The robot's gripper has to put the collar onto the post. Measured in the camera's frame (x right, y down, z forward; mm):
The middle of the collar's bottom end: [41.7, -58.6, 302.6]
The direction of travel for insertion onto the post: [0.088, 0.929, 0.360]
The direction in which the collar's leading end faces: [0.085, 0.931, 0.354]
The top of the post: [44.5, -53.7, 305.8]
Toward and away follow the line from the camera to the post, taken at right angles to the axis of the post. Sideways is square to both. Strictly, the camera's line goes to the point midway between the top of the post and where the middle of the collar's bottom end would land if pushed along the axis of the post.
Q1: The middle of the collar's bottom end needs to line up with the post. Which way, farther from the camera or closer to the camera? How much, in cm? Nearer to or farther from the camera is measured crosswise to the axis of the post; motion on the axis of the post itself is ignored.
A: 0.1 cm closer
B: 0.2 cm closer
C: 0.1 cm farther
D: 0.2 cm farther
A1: D

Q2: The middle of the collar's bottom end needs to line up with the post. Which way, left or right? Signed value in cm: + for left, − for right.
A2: -0.2

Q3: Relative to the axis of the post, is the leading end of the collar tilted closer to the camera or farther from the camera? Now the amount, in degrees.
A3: 0°
